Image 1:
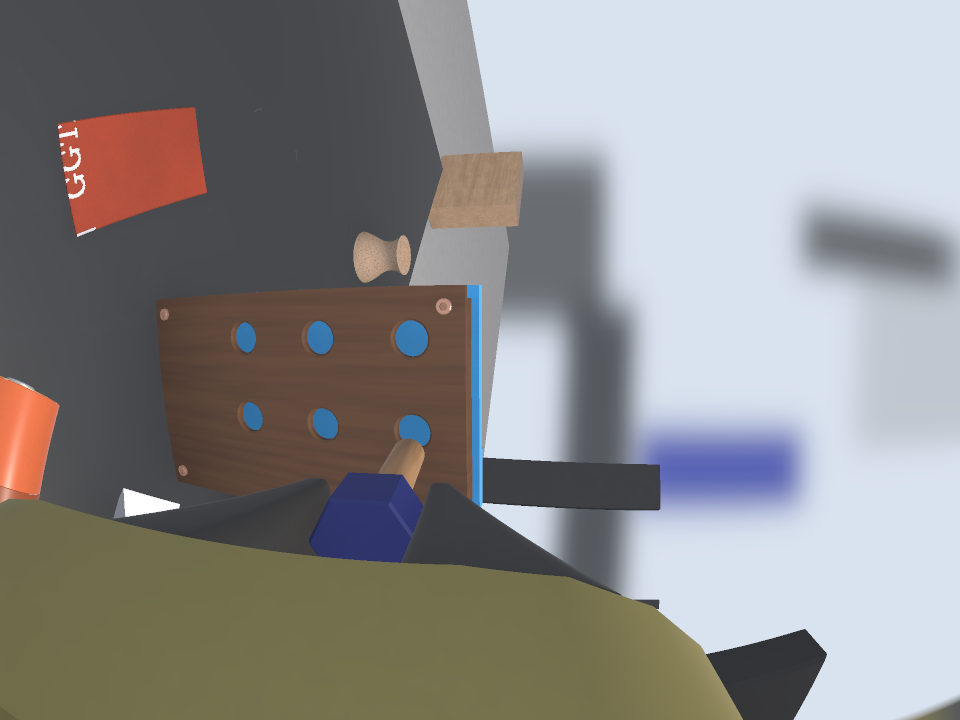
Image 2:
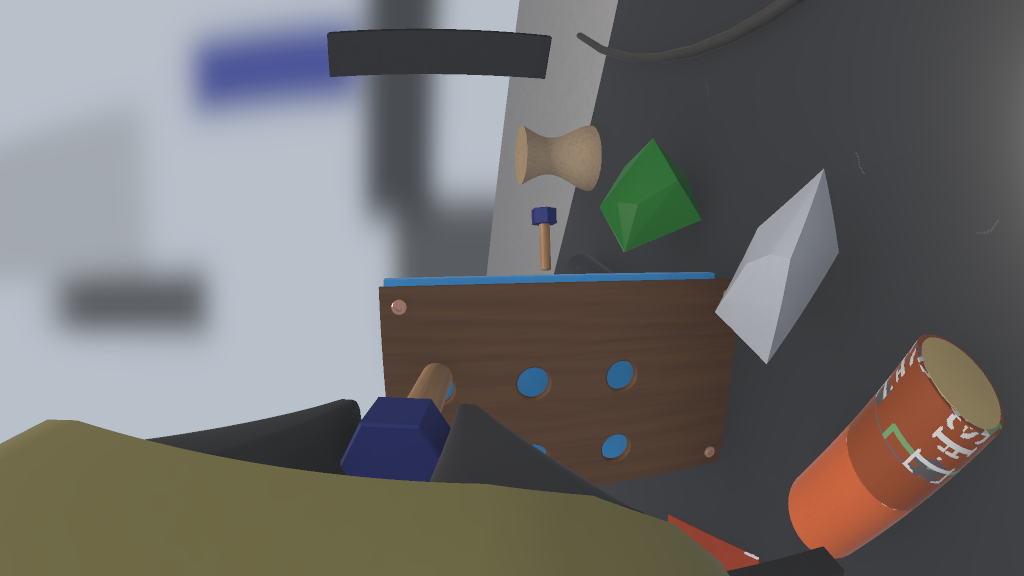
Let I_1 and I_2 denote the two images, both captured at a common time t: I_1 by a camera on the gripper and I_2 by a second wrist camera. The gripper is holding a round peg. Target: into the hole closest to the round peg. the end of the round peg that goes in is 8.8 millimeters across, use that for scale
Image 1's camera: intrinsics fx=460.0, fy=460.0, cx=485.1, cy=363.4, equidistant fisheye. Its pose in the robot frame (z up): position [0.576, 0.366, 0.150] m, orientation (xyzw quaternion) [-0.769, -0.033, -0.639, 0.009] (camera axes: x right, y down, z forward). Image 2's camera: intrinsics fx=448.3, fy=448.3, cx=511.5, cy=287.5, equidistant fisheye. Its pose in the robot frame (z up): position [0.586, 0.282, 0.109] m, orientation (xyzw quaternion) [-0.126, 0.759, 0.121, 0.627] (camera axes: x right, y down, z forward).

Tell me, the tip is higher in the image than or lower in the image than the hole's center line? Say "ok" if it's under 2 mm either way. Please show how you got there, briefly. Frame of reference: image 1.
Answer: Tip at (409, 452), hole at (412, 432)
Gap along the axis ≈ 2.8 mm
Pushed straight in, it lands at (412, 449)
Its miss has a component of 16.7 px toward the bottom of the picture
Scale that way ≈ 3.41 px/mm
Offset = 16.7 / 3.41 = 4.9 mm
=> lower
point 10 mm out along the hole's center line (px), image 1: (399, 443)
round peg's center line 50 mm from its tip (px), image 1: (364, 545)
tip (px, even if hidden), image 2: (437, 376)
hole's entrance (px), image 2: (437, 389)
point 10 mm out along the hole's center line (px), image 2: (438, 402)
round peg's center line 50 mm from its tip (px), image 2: (394, 468)
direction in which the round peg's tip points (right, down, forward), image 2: [0.00, -0.15, 0.99]
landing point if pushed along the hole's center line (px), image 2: (437, 373)
